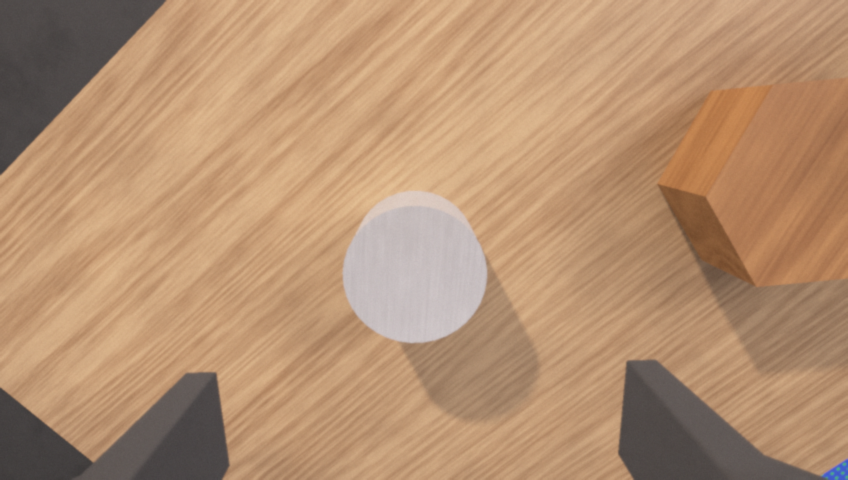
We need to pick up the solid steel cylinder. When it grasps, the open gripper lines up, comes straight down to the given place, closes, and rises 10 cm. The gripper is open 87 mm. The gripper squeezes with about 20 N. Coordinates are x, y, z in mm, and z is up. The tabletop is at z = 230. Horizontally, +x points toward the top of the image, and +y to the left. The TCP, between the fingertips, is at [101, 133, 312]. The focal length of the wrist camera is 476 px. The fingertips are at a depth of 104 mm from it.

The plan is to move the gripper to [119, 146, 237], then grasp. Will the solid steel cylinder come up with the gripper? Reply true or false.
true
